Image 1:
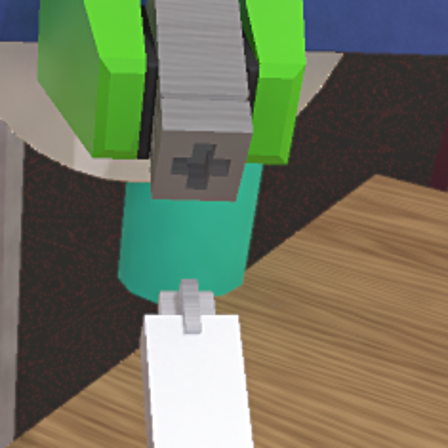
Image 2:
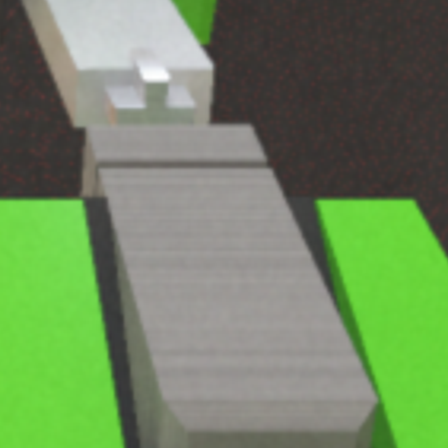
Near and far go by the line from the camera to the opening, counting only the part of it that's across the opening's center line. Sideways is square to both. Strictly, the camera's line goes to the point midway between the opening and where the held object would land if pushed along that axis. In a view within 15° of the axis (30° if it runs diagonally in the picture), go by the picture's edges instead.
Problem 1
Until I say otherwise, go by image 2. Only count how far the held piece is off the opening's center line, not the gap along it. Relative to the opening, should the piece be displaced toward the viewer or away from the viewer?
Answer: Toward the viewer
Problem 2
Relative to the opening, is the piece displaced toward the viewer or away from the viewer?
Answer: Away from the viewer
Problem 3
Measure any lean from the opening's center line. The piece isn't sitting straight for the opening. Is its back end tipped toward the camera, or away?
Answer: Away
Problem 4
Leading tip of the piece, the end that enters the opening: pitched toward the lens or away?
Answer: Toward the lens
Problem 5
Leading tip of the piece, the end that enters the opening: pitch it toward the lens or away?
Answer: Away
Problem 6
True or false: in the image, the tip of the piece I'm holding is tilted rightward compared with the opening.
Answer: True
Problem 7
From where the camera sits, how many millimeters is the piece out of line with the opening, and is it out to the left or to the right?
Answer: 1.6 mm, to the right
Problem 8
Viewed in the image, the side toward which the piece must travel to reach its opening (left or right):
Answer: Left
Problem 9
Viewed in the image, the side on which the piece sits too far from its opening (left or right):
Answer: Right
